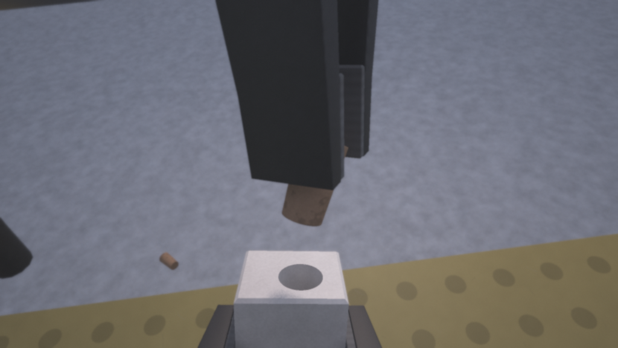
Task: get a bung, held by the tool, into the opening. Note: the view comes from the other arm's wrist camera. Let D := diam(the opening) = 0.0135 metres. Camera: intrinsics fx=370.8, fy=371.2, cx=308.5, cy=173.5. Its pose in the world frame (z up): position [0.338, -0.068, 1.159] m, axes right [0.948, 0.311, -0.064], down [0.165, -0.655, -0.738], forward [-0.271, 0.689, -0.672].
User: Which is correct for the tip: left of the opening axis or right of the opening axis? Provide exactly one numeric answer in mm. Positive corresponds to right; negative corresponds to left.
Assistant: -0.2
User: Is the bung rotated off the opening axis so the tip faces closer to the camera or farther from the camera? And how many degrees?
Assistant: closer, 9°
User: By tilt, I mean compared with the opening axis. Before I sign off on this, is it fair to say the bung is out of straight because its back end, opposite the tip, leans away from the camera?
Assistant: Yes
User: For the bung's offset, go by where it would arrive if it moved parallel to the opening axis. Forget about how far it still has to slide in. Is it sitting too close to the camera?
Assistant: Yes
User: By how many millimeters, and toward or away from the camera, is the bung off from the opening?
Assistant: 1.7 mm toward the camera.
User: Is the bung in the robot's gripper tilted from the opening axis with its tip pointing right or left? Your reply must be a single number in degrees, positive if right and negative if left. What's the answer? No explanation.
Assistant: -14
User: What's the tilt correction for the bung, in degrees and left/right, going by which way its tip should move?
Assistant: 14° right
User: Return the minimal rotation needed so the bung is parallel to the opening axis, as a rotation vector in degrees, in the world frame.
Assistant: [12, -10, 5]
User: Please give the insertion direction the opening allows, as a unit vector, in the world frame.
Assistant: [0.04, -0.40, -0.92]
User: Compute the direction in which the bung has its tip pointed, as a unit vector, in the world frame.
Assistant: [-0.15, -0.58, -0.80]
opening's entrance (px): (300, 276)
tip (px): (301, 217)
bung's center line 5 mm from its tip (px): (306, 201)
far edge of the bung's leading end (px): (301, 211)
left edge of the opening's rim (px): (278, 275)
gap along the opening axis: 20.3 mm
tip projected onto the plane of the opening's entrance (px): (300, 279)
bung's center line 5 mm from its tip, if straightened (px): (302, 201)
